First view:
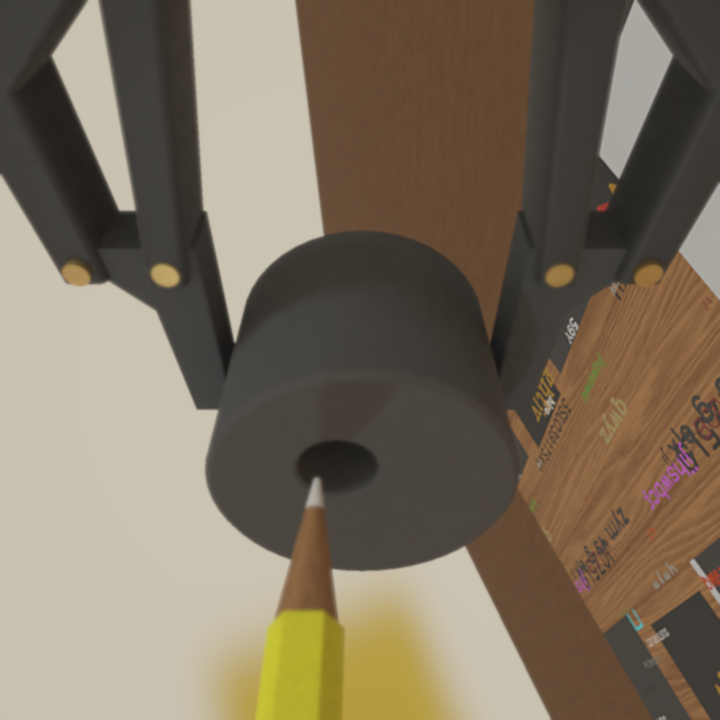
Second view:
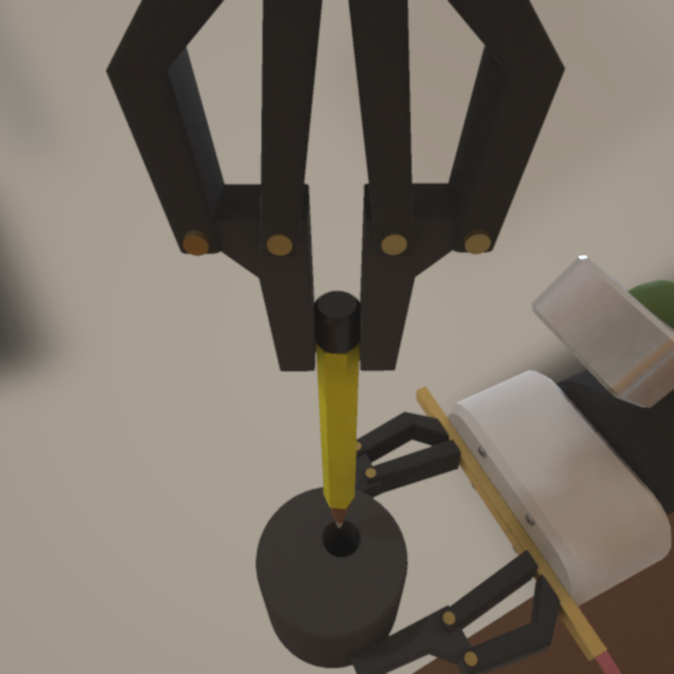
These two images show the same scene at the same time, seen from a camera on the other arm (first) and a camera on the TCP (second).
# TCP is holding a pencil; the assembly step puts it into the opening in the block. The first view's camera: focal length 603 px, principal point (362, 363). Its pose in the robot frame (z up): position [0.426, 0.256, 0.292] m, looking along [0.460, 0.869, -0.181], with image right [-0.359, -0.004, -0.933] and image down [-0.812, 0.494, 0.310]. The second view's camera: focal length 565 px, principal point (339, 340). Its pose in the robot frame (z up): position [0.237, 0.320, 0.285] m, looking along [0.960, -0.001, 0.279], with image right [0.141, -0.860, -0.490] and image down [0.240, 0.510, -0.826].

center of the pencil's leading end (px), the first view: (317, 479)
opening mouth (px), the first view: (337, 470)
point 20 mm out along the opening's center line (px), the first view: (333, 575)
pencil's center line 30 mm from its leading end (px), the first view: (303, 660)
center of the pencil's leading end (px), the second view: (339, 526)
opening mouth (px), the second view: (341, 538)
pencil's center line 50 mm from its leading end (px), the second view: (338, 459)
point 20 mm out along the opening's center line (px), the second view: (341, 515)
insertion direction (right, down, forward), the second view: [0.00, 0.66, 0.75]
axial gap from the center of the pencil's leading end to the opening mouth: 2.6 mm
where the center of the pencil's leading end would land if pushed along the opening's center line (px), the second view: (339, 529)
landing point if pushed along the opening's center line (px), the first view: (318, 467)

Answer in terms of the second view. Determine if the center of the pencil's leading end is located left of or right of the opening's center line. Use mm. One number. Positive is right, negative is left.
-0.8

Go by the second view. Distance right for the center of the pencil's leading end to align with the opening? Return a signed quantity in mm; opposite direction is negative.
0.8

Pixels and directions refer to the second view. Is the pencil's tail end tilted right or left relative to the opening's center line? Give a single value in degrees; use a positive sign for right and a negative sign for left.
-0.2

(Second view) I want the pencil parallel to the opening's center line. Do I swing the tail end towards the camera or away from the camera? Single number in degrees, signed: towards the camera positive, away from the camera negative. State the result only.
0.2

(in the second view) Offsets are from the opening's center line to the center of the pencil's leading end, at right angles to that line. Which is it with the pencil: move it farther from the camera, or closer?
Move it closer to the camera, 3.3 mm.
